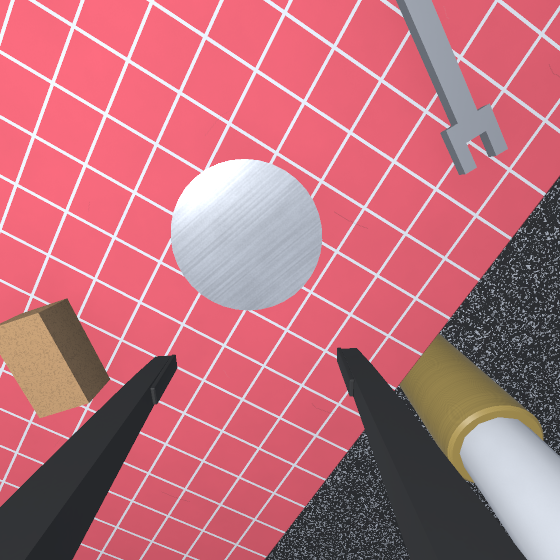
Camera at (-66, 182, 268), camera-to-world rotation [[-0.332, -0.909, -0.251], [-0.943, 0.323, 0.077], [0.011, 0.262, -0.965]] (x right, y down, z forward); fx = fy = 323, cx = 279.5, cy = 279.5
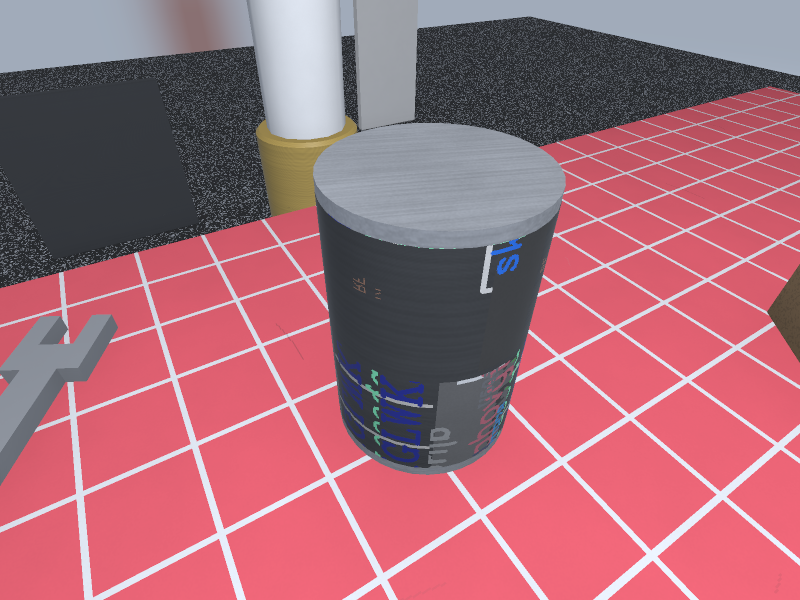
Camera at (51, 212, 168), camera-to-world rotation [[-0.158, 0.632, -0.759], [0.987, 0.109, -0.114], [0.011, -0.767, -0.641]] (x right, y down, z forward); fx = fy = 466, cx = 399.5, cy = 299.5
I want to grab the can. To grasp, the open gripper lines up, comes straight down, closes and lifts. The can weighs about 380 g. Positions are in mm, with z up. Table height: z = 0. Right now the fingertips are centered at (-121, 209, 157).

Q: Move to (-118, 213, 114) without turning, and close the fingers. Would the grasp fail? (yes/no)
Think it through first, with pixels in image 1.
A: Open fingertips: (191, 315) and (311, 310)
Their height above the table: 114 mm
Way in: clear.
Between the pads: nothing. They close 4 mm short of it.
Answer: yes

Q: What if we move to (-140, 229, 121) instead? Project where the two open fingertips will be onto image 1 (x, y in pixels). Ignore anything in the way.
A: (176, 369) and (296, 364)

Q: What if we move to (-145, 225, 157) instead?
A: (163, 423) and (315, 417)

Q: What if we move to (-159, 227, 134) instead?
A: (190, 415) and (316, 410)

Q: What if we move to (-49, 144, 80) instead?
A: (275, 140) and (388, 136)
